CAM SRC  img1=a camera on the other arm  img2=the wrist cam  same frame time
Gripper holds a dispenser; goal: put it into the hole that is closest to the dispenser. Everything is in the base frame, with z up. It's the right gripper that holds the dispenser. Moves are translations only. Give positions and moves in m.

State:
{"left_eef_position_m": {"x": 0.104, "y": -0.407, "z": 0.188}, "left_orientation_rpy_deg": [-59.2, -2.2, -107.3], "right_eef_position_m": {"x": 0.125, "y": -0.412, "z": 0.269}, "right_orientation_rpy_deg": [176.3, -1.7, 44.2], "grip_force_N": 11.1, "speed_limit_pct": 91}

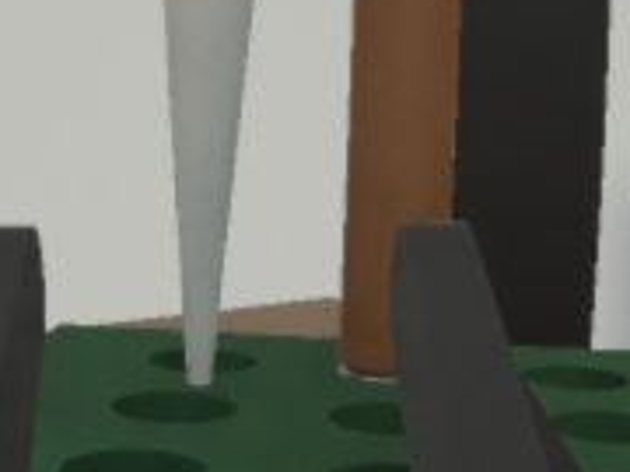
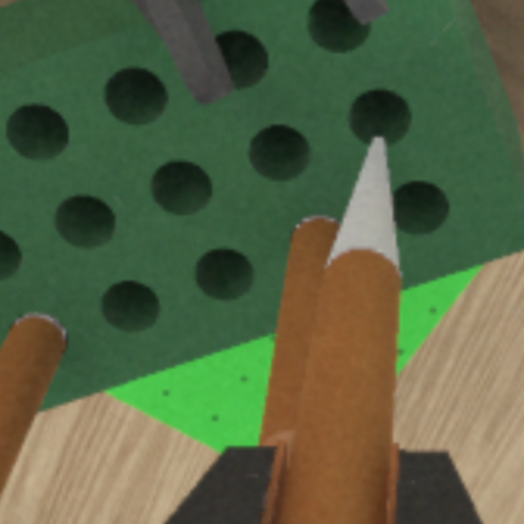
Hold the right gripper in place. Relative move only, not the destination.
{"x": 0.000, "y": 0.000, "z": 0.000}
